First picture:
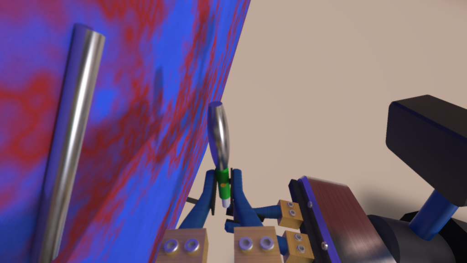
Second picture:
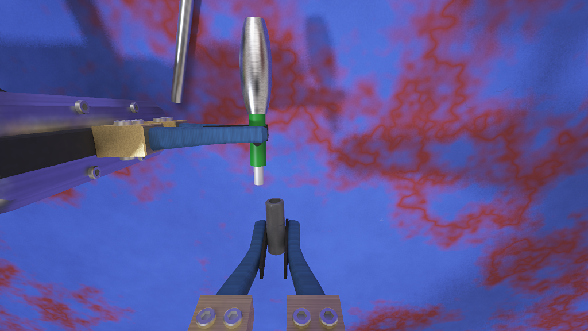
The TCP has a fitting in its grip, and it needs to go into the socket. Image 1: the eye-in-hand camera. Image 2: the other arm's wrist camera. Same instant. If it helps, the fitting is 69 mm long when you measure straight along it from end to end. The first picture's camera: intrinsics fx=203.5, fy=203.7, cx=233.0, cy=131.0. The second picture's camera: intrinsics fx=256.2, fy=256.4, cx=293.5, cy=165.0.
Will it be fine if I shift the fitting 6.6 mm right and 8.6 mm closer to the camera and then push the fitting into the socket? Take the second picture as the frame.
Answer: Yes. It's already straight, so go ahead.
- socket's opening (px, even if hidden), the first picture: (238, 202)
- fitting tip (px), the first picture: (226, 205)
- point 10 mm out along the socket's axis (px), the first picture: (238, 191)
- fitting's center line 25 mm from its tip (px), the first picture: (222, 174)
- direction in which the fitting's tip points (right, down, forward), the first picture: [0.06, 0.89, 0.46]
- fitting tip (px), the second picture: (259, 183)
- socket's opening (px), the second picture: (274, 200)
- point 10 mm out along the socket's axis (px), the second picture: (273, 178)
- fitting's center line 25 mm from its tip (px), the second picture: (257, 129)
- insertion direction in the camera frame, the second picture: [0.02, 0.98, 0.22]
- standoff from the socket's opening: 5.5 mm
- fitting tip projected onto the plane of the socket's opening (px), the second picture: (259, 195)
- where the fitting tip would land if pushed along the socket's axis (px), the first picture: (226, 211)
